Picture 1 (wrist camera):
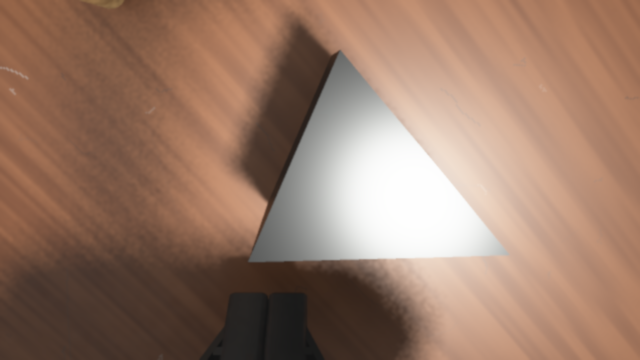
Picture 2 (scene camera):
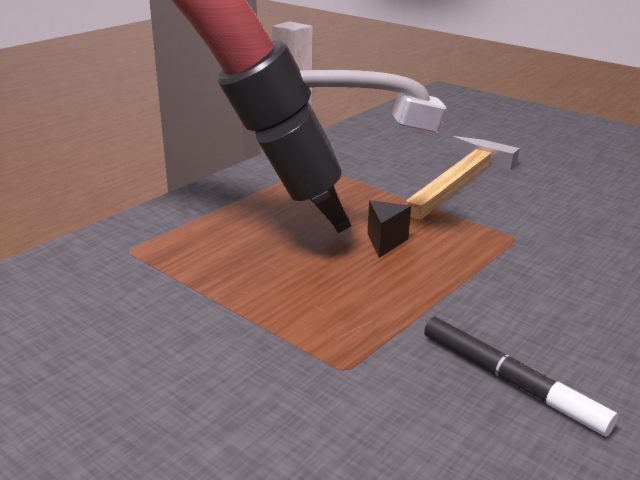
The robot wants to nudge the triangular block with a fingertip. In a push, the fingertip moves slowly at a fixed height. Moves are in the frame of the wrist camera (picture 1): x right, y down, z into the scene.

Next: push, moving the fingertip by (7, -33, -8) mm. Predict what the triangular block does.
It slides, and turns clockwise by about 30° (seen from above).

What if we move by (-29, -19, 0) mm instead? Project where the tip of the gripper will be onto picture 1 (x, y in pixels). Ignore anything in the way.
(150, 228)
